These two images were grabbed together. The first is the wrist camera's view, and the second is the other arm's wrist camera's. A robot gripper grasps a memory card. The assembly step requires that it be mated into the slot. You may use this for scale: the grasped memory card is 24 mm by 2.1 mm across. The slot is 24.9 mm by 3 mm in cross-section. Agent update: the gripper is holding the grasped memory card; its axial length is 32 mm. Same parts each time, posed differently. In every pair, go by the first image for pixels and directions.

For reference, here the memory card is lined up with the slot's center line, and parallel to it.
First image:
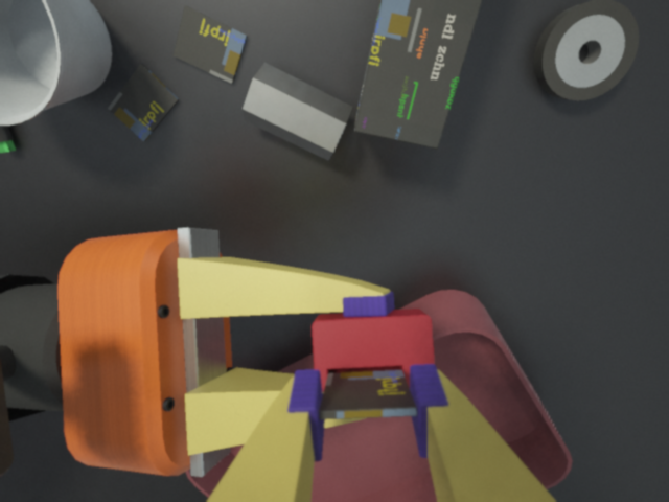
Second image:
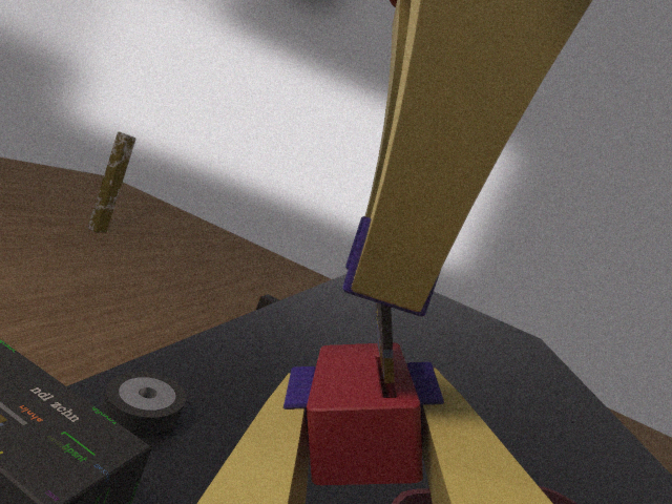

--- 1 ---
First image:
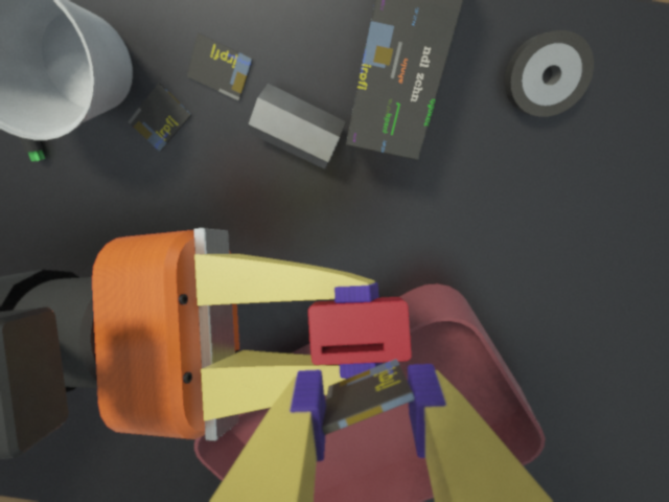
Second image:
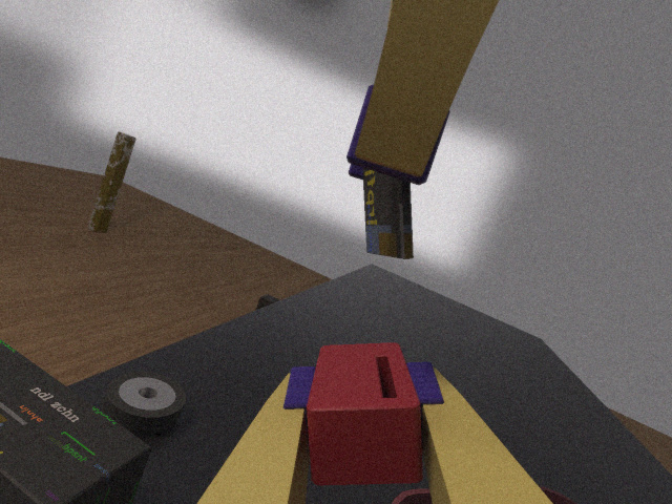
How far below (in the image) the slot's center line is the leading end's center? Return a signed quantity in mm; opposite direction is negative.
+1.8
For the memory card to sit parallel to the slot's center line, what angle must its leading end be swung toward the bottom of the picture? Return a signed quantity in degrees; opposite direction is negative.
0
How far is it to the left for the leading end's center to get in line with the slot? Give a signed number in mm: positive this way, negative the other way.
+4.0
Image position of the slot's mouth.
(352, 348)
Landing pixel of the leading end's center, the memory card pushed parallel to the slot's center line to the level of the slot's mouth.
(362, 353)
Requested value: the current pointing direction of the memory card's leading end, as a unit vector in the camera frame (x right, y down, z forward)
[0.04, 0.02, 1.00]
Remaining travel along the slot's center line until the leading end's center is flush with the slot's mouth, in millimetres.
28.9 mm

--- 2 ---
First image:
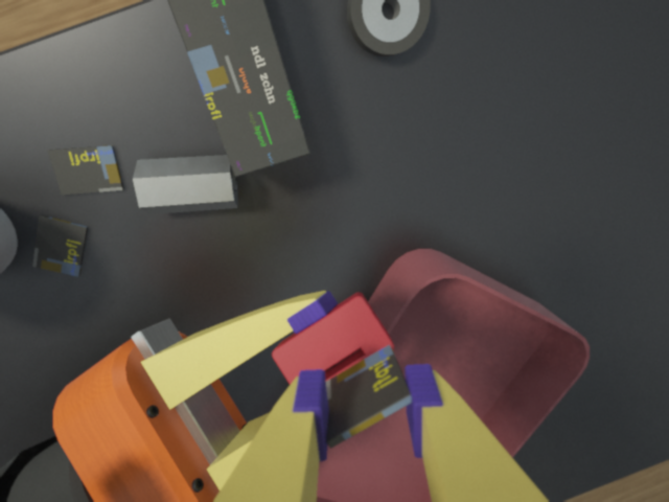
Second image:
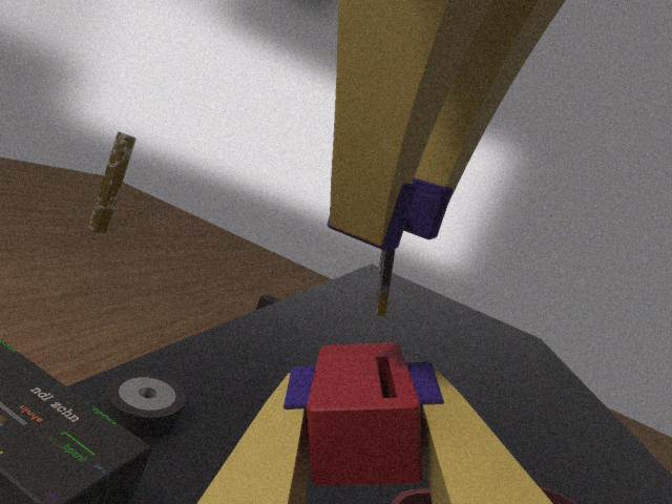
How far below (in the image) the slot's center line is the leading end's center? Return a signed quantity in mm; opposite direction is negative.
-5.9
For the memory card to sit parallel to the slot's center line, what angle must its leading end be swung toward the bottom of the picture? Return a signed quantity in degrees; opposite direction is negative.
+9
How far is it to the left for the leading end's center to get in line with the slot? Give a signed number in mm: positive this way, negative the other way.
+8.9
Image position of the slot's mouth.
(334, 369)
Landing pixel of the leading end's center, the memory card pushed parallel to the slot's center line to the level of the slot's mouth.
(358, 354)
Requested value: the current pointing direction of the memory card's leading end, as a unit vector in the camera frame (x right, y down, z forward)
[-0.02, -0.14, 0.99]
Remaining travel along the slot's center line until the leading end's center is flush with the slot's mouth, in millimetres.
15.1 mm
